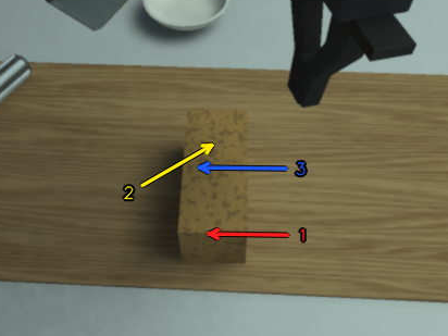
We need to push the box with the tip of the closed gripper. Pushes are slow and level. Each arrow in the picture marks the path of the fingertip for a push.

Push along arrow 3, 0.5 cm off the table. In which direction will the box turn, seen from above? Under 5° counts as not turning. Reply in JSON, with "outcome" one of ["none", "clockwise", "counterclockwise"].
{"outcome": "counterclockwise"}
